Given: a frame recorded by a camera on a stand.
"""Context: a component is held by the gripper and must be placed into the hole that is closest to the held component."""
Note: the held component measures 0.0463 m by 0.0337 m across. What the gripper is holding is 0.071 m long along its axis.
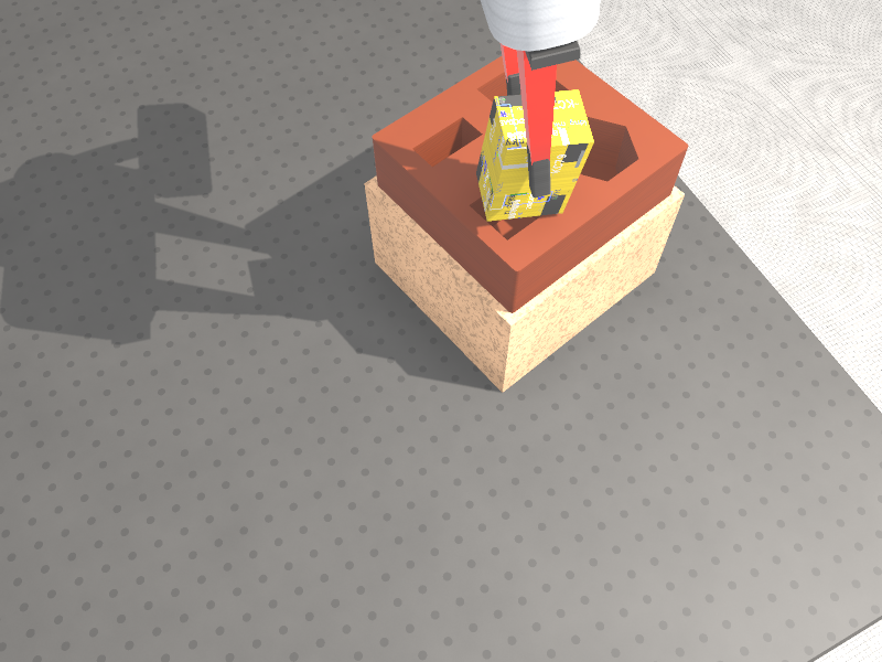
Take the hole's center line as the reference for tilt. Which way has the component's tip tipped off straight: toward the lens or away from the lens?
Away from the lens, by 6°.

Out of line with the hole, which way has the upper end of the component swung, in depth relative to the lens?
Toward the lens

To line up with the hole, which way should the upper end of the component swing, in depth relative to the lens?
Away from the lens

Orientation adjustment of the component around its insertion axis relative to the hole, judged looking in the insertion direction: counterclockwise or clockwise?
counterclockwise

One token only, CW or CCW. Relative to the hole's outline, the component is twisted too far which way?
CW

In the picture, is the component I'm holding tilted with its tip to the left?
Yes
